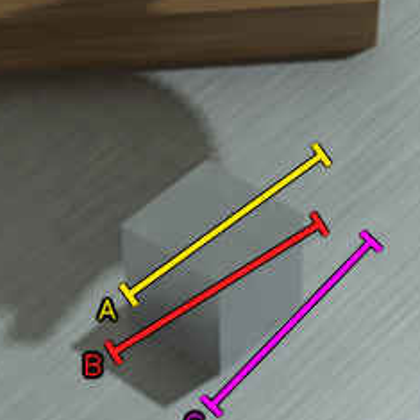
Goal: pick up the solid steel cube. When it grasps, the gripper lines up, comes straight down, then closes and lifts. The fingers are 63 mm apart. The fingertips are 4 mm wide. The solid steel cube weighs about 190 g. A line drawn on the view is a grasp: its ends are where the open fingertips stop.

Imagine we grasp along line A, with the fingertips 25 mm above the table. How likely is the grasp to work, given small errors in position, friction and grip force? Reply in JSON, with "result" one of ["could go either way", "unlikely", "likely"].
{"result": "likely"}
